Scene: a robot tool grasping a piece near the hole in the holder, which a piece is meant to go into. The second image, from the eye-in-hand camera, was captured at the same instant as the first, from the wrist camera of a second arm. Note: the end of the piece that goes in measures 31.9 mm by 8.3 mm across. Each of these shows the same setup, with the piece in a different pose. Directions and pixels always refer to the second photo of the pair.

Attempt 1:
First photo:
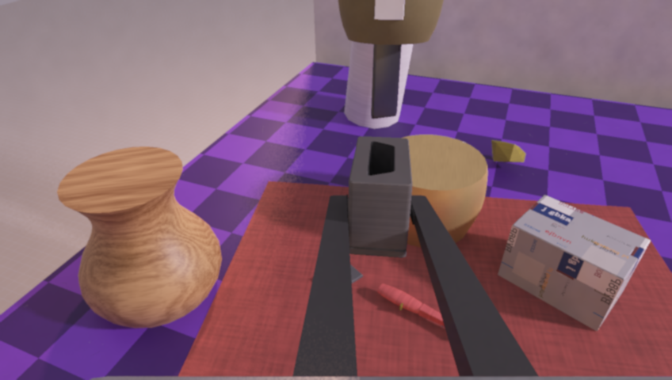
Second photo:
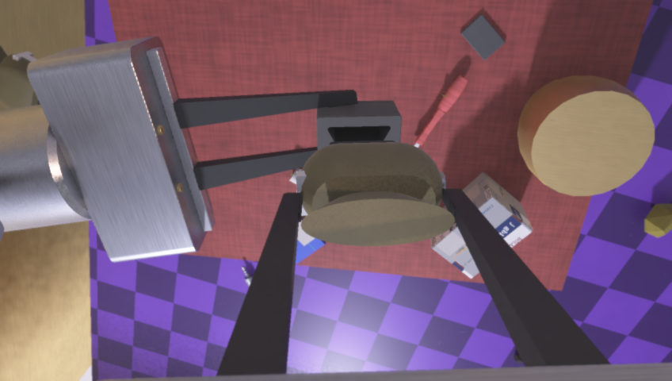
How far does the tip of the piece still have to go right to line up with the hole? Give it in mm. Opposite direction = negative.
0.0

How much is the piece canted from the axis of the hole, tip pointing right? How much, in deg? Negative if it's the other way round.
0.0
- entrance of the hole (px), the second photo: (359, 135)
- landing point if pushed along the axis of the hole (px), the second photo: (359, 135)

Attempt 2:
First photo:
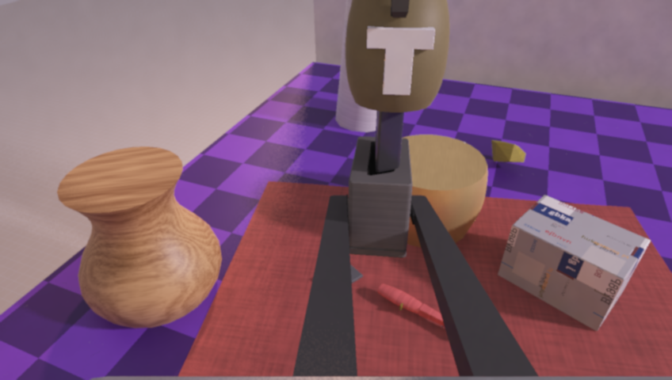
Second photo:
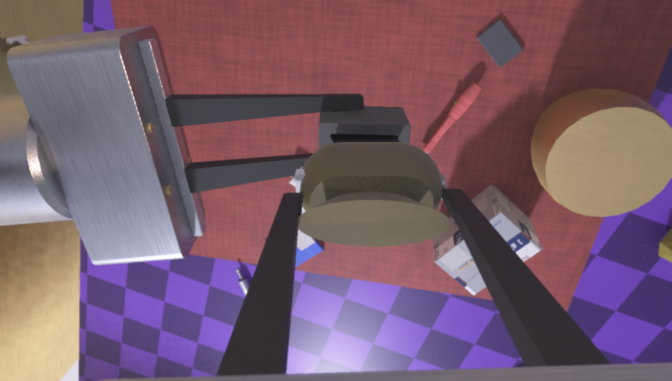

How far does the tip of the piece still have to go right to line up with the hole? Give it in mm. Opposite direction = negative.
-1.2

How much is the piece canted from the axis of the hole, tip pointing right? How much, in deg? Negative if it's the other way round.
2.0
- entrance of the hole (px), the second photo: (363, 143)
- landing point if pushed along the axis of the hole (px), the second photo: (366, 146)

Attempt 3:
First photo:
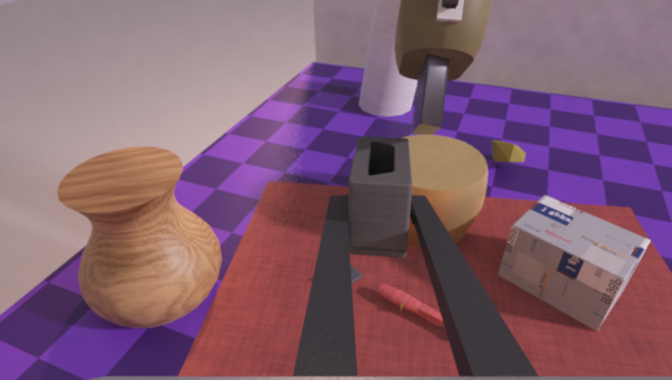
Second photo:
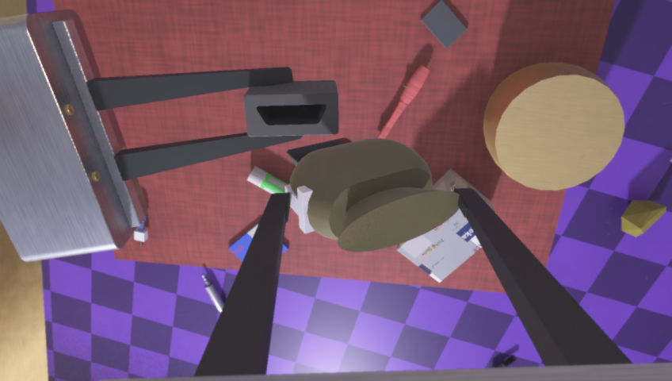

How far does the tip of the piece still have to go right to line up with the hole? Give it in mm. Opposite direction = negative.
-13.0

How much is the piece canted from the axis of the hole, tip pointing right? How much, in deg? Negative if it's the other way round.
-26.2
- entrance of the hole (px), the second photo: (292, 115)
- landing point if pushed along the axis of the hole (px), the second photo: (317, 146)

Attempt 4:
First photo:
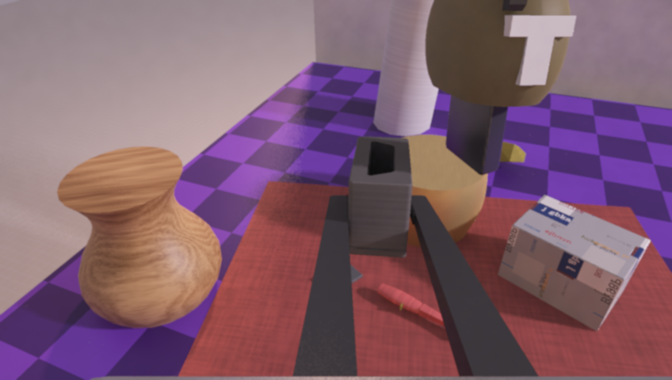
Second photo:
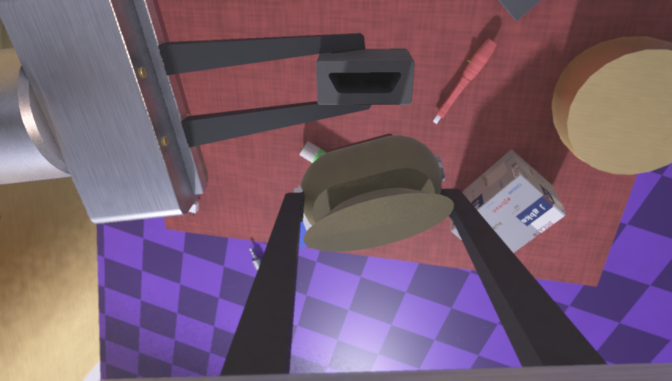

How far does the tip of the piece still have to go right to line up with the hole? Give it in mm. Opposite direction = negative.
2.9

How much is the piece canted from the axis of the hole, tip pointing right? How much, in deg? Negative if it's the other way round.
-3.9
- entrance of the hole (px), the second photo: (364, 82)
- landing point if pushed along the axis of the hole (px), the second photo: (361, 147)

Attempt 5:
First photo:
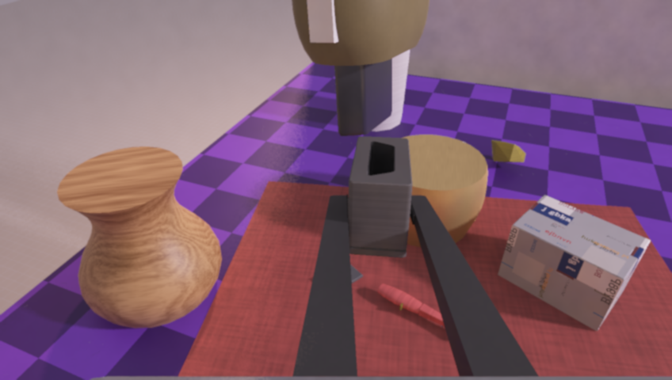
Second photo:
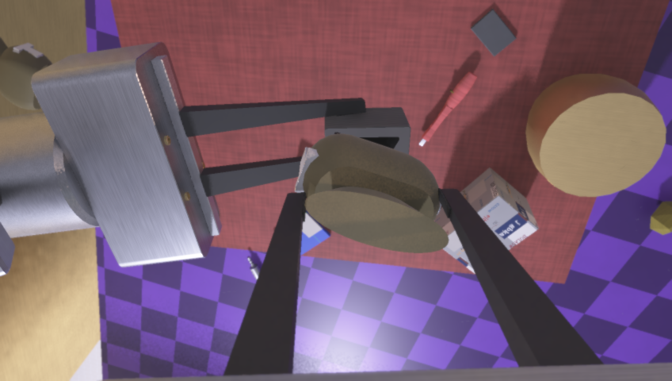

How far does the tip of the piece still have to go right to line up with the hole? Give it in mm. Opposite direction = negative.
2.7

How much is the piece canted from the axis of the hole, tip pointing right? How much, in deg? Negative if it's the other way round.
-1.0
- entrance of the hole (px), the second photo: (367, 145)
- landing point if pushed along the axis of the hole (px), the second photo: (360, 137)

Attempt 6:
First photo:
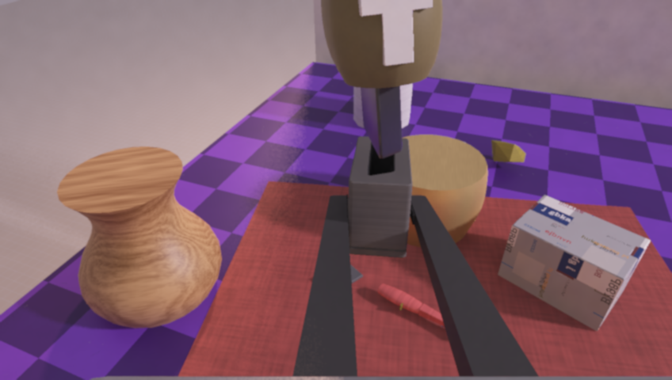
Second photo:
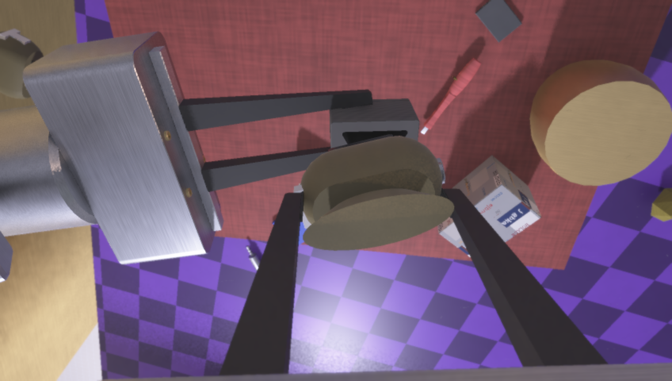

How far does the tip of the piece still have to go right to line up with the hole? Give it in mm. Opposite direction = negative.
7.3
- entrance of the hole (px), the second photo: (374, 139)
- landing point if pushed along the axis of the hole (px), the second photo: (360, 140)
